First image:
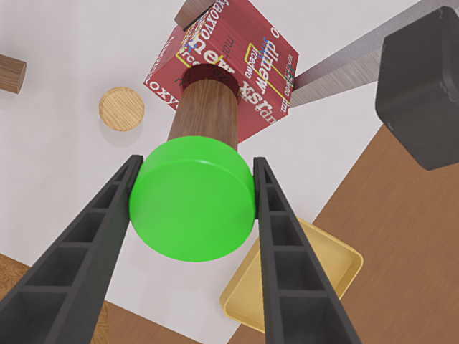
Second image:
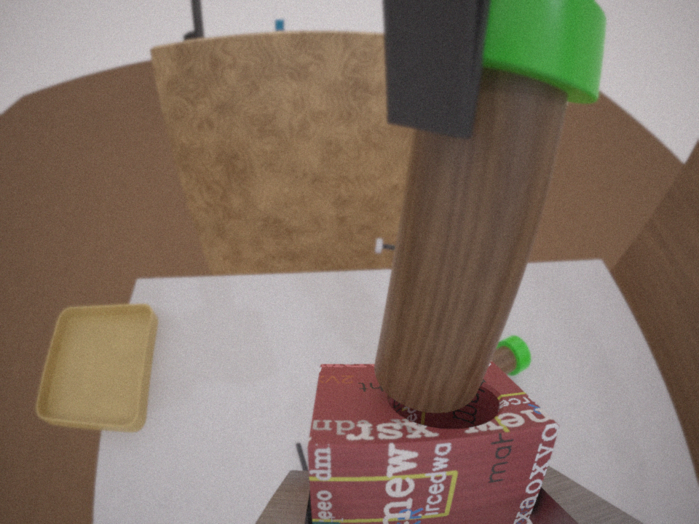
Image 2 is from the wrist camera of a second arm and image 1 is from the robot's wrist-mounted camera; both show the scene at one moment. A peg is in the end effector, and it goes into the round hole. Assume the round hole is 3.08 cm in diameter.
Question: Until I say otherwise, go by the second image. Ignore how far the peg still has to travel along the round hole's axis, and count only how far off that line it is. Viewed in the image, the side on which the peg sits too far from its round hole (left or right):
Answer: Left

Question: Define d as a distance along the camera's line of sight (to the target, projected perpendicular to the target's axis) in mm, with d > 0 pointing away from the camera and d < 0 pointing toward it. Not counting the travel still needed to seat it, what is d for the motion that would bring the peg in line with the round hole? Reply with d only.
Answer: -3.0

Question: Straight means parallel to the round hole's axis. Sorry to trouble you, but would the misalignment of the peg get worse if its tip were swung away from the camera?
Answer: Yes

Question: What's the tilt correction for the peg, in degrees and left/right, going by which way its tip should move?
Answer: 10.4° right
